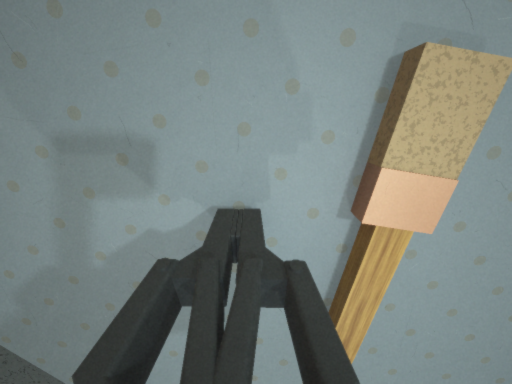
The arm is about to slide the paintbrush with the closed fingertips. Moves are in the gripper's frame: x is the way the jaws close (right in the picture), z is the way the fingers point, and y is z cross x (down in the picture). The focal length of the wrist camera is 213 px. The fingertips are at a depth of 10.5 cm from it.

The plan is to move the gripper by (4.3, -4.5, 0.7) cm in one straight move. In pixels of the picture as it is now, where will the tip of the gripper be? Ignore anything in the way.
(341, 127)

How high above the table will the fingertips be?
1.0 cm

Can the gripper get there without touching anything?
Yes

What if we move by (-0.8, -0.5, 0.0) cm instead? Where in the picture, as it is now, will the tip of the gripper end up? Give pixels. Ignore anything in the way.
(223, 214)

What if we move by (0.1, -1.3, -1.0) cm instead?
(239, 214)
